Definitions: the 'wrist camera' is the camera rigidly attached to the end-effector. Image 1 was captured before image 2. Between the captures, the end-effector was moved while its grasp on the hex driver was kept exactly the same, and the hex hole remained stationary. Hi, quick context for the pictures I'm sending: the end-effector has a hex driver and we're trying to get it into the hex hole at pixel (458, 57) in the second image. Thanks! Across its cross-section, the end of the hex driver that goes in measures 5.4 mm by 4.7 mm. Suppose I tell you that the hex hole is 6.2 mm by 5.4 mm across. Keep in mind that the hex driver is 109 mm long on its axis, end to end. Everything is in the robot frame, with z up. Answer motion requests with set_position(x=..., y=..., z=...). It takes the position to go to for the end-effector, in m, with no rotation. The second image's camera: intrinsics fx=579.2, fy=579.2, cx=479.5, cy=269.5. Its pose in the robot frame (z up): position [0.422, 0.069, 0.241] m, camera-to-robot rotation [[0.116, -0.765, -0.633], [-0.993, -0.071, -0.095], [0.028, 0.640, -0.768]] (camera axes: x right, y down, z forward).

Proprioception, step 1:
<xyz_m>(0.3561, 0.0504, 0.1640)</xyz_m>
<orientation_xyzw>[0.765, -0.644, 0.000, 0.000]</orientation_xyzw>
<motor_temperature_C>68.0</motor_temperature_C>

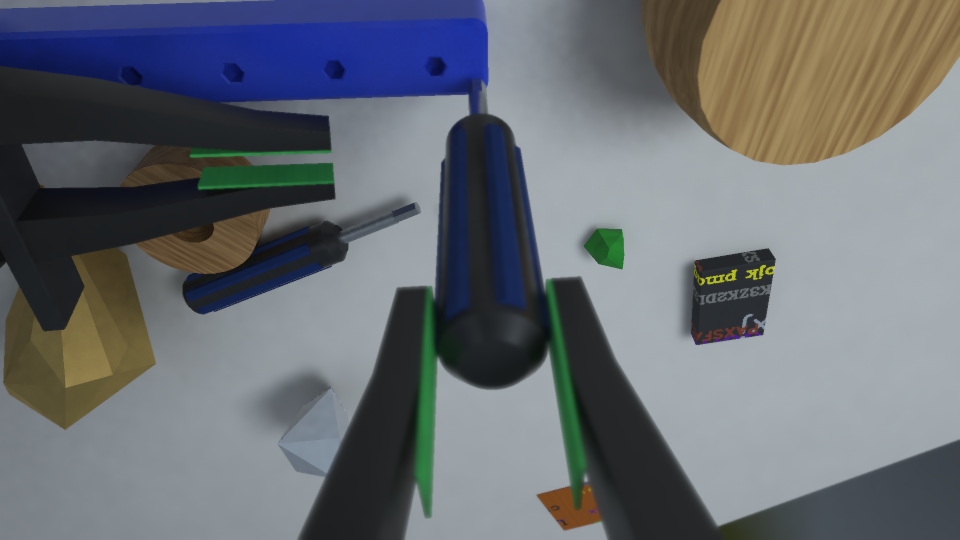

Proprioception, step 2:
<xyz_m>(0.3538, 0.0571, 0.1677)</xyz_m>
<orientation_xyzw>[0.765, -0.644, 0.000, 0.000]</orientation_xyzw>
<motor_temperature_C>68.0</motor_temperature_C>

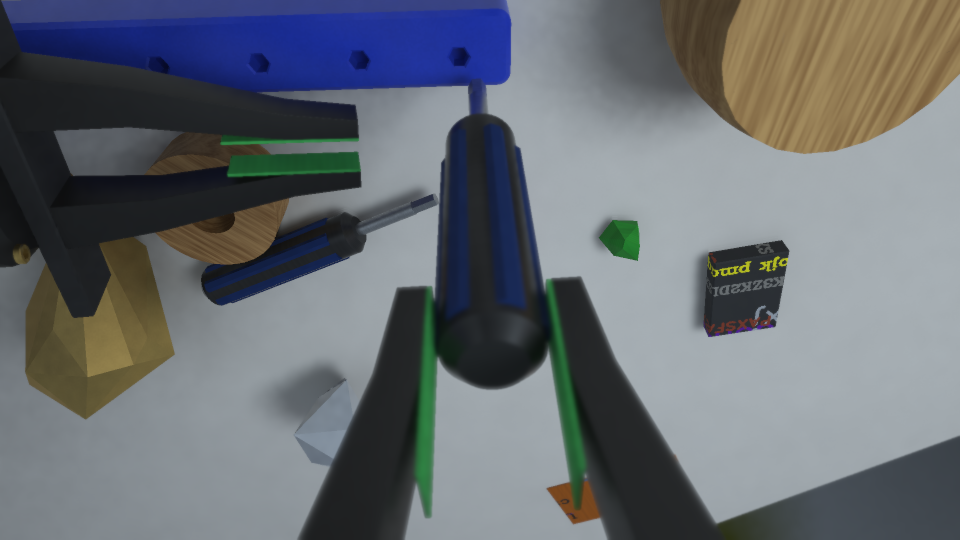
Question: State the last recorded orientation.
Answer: [0.765, -0.644, 0.000, 0.000]

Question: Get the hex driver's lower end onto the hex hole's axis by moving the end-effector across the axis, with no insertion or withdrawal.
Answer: set_position(x=0.3594, y=0.0631, z=0.1677)

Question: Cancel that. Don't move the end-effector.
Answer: set_position(x=0.3538, y=0.0571, z=0.1677)

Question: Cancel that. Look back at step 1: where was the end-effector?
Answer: (0.3561, 0.0504, 0.1640)
